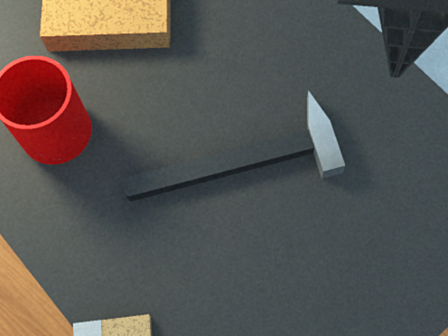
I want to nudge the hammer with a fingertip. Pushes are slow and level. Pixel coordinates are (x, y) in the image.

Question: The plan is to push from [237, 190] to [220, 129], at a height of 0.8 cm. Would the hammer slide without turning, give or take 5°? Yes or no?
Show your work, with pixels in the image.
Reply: In the image, it goes mostly up.
The center of mass is at [309, 143].
The push's line passes left of the center of mass.
Pushing up, left of the center of mass, turns it clockwise.
Answer: No
